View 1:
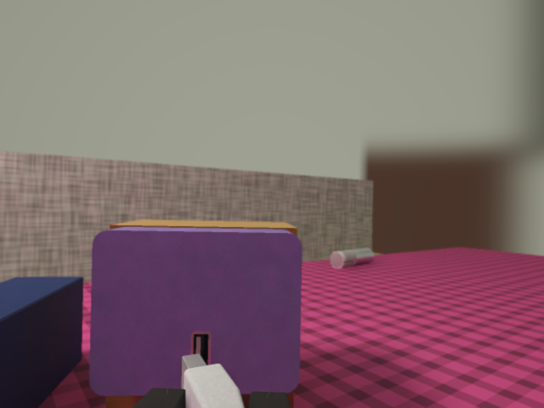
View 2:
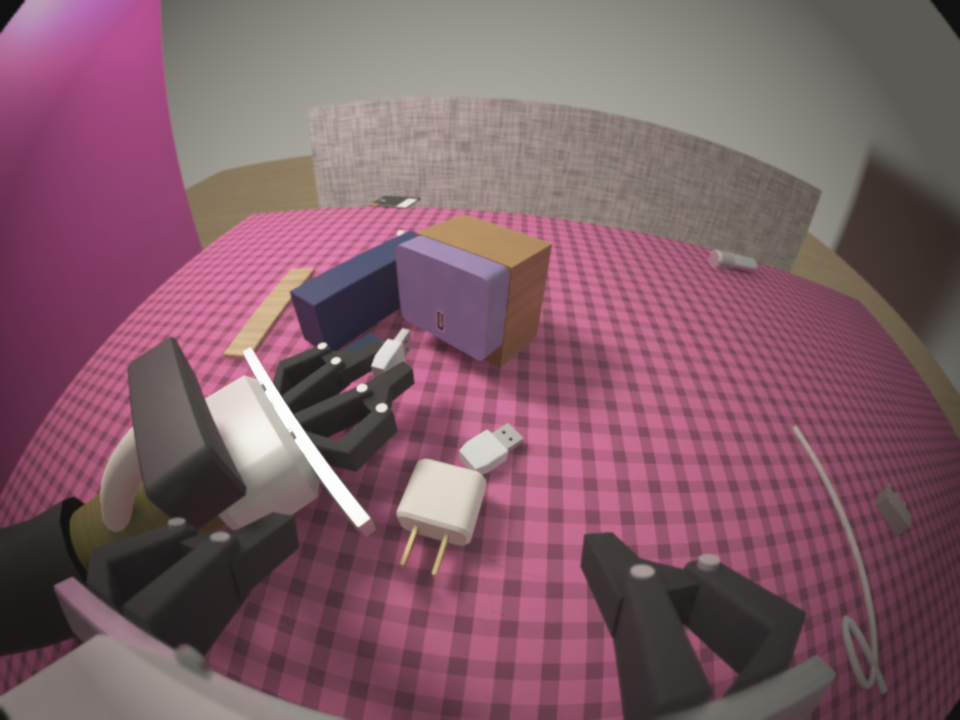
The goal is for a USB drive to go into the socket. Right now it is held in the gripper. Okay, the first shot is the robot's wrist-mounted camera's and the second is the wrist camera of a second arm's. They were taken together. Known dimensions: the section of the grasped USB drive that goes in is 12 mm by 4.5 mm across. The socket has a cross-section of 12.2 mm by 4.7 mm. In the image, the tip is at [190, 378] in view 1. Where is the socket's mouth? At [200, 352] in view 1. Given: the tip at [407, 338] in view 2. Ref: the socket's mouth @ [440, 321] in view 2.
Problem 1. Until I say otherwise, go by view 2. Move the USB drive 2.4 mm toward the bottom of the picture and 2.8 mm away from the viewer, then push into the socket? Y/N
No. Tilt the USB drive's rear end 15° toward the top of the picture and 14° away from the viewer, pivoting on its tip. Then make that move, and slide it straight in.
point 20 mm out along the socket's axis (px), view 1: [192, 382]
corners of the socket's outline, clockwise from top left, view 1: [193, 333], [208, 333], [207, 372], [192, 372]
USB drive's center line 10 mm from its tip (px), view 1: [200, 397]
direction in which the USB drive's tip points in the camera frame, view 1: [-0.42, -0.02, 0.91]
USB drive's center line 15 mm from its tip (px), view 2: [394, 356]
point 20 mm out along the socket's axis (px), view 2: [415, 338]
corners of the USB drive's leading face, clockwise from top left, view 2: [402, 328], [410, 329], [412, 347], [404, 345]
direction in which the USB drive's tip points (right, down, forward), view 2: [0.30, -0.66, 0.68]
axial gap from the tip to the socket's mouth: 25.6 mm
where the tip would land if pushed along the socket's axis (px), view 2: [440, 316]
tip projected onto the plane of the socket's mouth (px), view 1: [201, 341]
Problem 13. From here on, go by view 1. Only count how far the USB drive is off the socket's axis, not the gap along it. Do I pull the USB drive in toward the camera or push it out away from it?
Push it out away from the camera, 3.6 mm.
